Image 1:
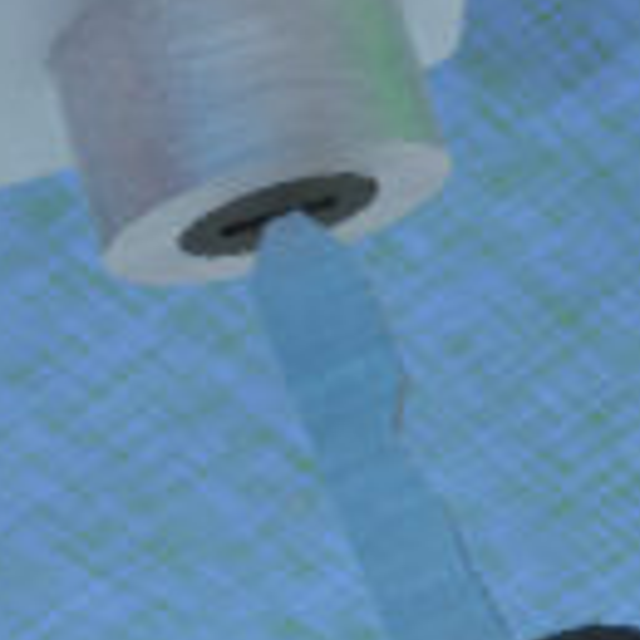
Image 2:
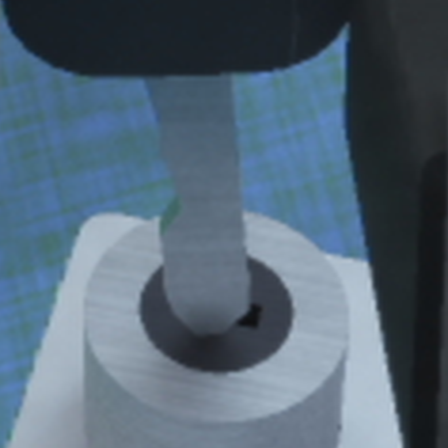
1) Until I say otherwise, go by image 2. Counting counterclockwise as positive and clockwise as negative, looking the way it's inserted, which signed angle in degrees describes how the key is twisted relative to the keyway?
12°
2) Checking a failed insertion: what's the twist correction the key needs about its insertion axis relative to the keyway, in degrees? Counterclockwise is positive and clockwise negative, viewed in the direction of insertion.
-12°
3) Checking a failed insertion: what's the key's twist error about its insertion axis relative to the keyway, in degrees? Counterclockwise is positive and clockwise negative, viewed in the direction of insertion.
12°
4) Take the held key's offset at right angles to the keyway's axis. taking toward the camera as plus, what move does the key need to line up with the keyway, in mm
-2.7 mm
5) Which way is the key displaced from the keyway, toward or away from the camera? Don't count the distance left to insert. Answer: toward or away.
toward
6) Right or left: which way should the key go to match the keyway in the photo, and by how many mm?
Right, 0.6 mm
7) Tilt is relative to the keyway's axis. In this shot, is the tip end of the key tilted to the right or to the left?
It's tilted to the right.
